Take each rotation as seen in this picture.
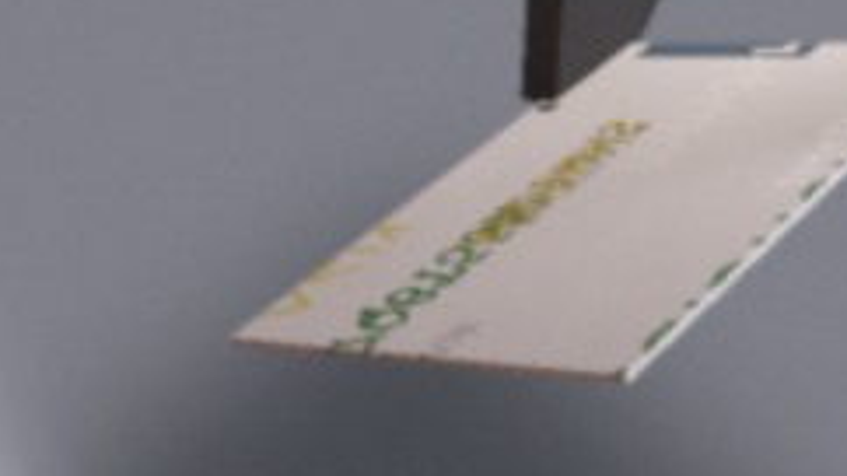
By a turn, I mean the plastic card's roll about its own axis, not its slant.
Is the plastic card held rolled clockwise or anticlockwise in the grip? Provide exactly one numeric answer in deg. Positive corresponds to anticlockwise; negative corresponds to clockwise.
19
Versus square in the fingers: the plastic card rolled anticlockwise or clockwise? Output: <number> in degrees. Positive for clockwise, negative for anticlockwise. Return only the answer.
-19
